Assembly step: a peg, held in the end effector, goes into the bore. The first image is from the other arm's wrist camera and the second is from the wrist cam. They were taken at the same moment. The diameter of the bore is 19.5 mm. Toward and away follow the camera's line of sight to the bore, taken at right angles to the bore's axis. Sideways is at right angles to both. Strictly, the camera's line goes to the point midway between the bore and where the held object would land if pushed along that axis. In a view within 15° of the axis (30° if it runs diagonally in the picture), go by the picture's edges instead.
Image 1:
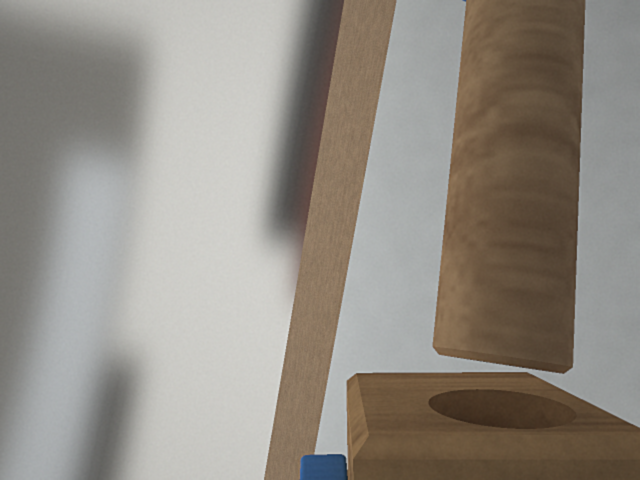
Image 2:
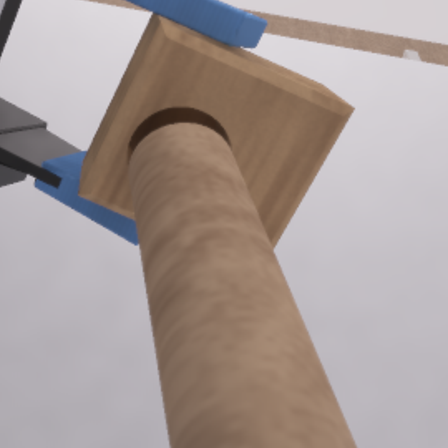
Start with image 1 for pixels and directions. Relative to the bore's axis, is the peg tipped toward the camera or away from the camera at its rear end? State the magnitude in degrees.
Away, 10 degrees
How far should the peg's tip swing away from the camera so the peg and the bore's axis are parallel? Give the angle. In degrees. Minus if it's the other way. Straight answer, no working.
10
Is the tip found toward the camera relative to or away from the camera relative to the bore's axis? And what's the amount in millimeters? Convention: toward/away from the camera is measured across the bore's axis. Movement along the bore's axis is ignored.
Toward, 0.2 mm
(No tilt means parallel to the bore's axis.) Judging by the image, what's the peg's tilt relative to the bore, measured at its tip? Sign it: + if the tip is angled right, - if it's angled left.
-6°
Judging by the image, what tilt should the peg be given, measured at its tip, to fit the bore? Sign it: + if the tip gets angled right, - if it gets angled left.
6°
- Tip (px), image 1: (498, 363)
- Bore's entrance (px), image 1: (498, 406)
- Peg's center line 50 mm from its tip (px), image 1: (519, 56)
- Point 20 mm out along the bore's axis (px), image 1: (492, 265)
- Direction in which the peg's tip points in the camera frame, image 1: [-0.15, 0.97, -0.21]
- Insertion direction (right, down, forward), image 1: [0.01, 1.00, -0.08]
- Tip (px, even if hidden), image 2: (180, 167)
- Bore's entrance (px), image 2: (179, 157)
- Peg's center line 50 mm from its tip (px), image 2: (238, 372)
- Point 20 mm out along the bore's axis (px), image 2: (189, 193)
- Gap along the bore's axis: 6.0 mm
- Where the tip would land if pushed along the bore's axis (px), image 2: (177, 157)
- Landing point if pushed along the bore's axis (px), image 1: (500, 406)
